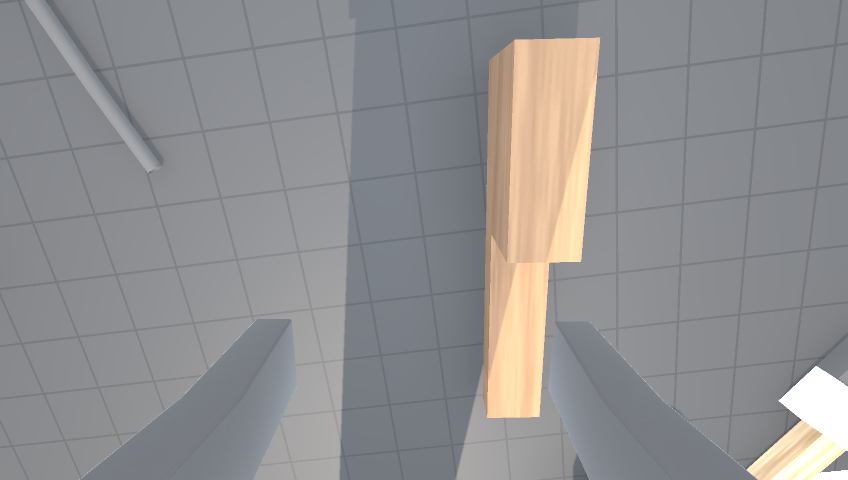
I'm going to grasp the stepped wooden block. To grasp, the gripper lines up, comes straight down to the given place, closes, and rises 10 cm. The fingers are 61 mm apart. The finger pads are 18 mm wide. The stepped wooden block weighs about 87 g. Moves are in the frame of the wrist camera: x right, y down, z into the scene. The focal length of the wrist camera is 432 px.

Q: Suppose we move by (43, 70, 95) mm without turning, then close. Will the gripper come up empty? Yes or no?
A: Yes

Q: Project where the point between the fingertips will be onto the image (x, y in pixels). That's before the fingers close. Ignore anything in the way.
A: (518, 453)
